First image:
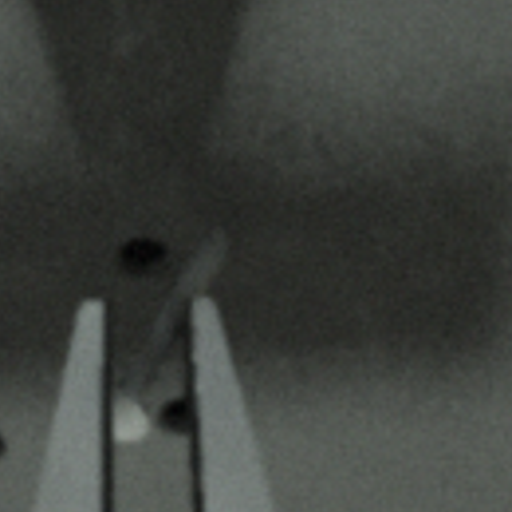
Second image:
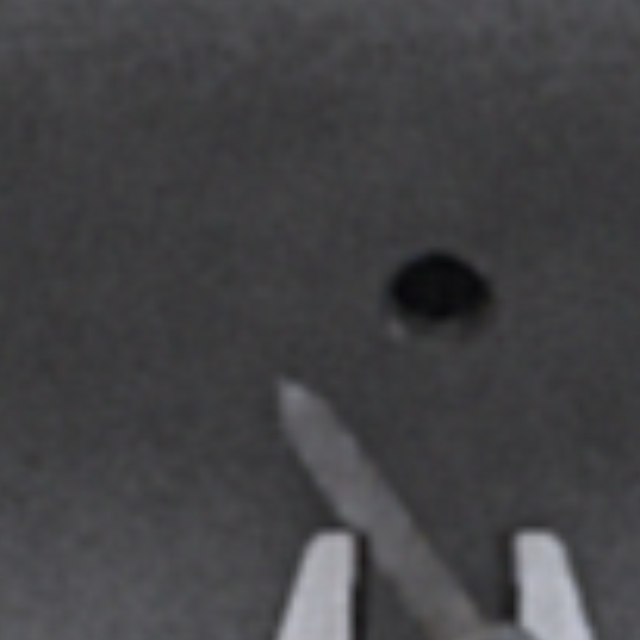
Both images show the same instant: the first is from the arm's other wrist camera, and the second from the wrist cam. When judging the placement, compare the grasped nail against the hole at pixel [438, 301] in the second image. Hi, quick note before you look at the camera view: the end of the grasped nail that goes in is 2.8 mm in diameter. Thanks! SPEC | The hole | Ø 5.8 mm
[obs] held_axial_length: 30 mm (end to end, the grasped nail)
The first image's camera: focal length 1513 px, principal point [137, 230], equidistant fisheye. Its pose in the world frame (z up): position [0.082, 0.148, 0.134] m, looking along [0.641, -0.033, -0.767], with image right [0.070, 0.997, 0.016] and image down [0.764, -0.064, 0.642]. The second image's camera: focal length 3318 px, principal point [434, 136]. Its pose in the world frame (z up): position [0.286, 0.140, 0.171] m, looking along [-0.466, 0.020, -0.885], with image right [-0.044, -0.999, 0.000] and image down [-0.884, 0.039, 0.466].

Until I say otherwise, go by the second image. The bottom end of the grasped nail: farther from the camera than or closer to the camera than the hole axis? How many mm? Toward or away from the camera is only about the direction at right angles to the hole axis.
Farther, 5.6 mm

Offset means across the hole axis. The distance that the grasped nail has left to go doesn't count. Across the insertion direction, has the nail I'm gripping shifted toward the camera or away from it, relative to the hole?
It has shifted away from the camera.

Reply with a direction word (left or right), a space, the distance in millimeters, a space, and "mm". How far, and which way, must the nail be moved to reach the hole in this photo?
right 8.8 mm

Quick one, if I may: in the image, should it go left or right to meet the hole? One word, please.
right

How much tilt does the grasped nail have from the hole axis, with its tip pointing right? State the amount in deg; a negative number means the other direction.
-23

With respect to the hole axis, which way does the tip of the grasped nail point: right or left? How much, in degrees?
Left, 23°
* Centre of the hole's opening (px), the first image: [143, 261]
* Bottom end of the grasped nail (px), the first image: [227, 223]
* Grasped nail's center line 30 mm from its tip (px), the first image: [118, 415]
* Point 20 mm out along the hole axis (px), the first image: [147, 394]
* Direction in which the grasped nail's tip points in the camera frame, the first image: [0.38, -0.59, 0.71]
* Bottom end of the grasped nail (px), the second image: [280, 382]
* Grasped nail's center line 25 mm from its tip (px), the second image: [454, 627]
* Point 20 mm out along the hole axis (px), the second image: [439, 502]
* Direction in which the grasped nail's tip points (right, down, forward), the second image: [-0.39, -0.44, 0.81]
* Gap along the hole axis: 0.2 mm
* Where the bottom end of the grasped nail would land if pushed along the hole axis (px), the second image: [280, 379]
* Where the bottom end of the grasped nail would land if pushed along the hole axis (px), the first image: [227, 222]
